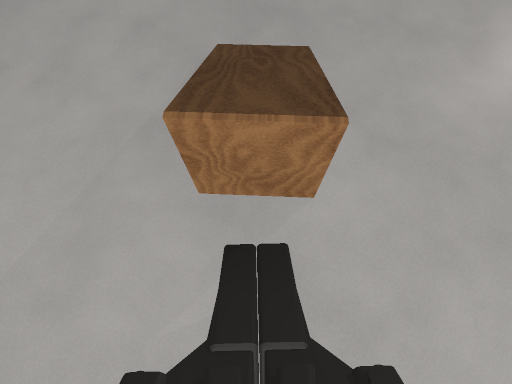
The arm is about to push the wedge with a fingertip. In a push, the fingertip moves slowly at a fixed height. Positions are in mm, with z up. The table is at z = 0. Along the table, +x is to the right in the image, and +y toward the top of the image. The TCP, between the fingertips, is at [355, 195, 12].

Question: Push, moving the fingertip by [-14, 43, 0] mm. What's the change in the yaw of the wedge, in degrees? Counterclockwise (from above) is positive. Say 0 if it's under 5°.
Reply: -10

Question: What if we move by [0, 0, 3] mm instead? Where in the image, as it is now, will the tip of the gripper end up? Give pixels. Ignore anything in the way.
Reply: [256, 271]

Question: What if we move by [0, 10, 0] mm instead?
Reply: [256, 241]
